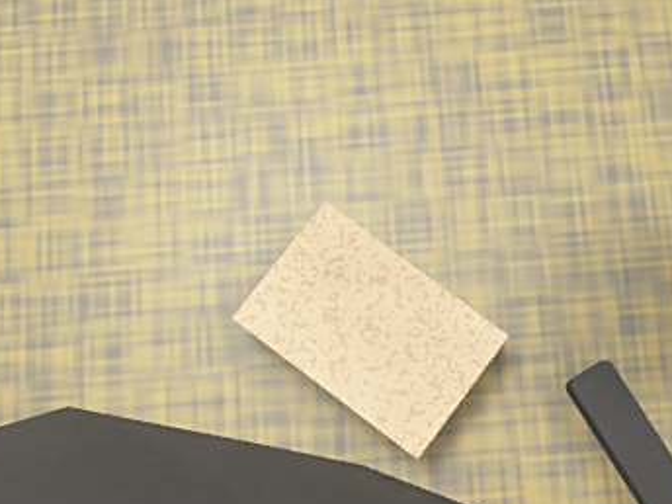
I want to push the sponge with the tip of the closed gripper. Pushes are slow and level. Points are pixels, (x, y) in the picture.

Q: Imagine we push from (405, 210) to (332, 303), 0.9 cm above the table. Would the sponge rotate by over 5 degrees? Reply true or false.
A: true
